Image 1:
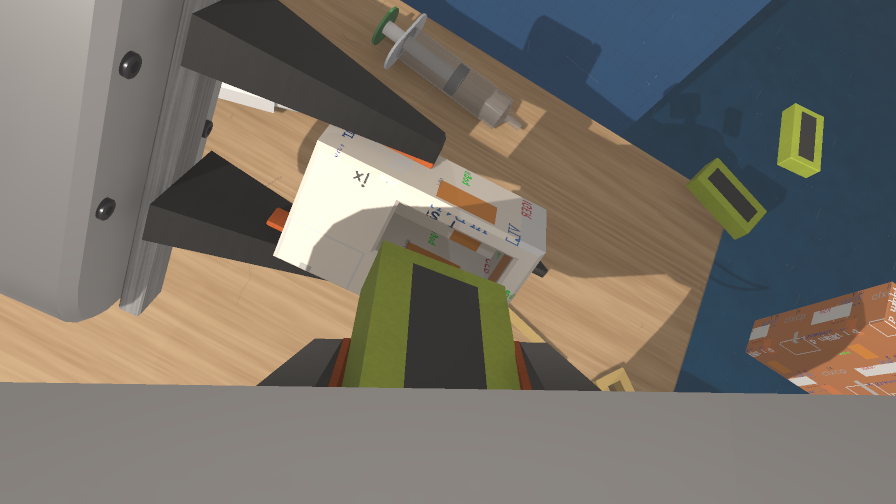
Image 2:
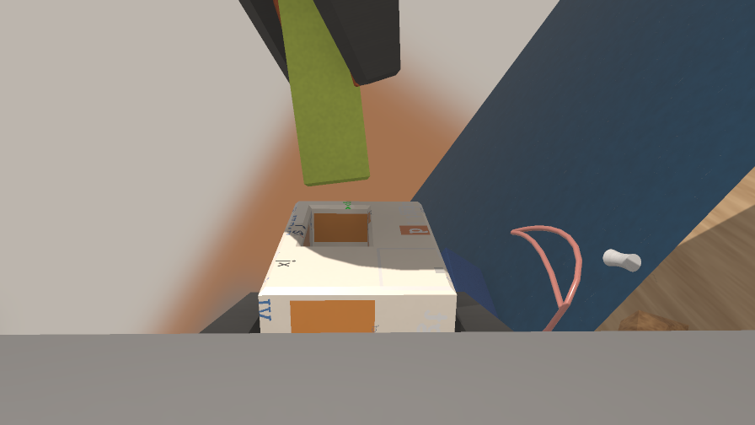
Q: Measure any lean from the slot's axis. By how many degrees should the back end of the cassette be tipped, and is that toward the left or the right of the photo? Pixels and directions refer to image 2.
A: 7°, toward the right.

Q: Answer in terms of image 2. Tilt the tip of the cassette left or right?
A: Left

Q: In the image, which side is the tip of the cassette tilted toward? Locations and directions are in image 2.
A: Right

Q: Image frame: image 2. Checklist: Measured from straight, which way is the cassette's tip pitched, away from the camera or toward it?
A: The tip is pitched 6° toward the camera.
